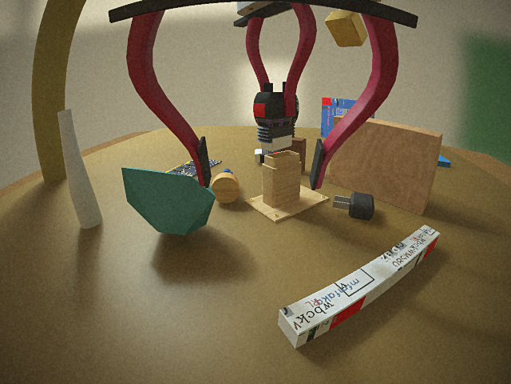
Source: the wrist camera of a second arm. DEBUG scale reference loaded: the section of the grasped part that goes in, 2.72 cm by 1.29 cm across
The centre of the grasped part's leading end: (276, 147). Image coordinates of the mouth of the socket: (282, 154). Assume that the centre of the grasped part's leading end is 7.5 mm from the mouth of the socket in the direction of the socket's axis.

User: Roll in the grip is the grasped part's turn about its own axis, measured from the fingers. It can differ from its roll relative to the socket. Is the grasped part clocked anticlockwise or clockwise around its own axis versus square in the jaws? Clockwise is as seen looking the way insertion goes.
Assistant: anticlockwise
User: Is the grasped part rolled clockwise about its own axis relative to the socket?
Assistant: no
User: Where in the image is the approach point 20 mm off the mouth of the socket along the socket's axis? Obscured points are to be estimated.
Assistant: (282, 132)
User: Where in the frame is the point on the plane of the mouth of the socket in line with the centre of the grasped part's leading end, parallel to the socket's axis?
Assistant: (276, 155)
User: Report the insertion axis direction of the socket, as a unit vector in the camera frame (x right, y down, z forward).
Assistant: [0.02, 0.91, 0.41]
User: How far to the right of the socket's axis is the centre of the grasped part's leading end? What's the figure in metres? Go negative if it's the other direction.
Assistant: -0.0050
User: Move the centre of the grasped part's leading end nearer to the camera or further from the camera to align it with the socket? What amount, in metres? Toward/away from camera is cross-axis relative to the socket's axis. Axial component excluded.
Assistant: Unclear from this view: somewhere between 0.0020 m further and 0.0170 m further. I'd look again from closer, or from another side.
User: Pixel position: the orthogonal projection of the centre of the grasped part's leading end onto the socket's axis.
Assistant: (282, 146)
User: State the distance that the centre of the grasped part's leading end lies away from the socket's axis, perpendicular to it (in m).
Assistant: 0.0066 m
